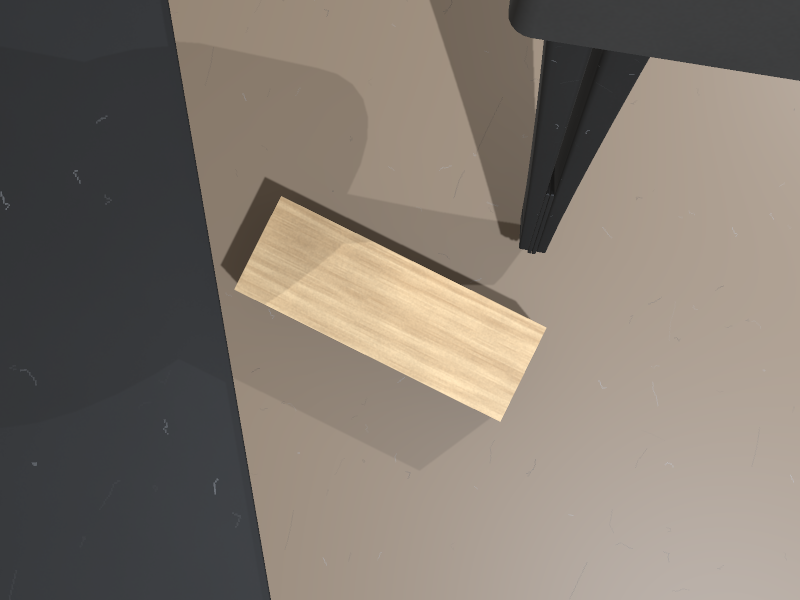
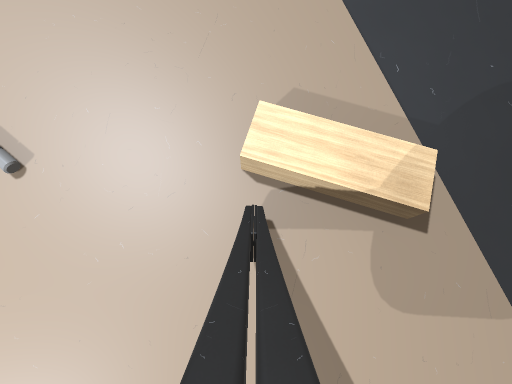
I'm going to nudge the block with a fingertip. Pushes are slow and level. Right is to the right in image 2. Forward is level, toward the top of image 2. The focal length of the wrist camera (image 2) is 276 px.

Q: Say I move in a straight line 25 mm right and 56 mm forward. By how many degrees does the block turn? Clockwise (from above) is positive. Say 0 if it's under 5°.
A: 37

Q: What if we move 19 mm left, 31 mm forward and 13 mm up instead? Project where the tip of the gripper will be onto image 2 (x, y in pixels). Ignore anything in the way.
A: (219, 155)

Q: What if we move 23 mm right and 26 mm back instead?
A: (298, 267)

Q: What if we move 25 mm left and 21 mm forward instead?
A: (210, 180)

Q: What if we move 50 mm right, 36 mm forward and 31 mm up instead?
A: (358, 132)
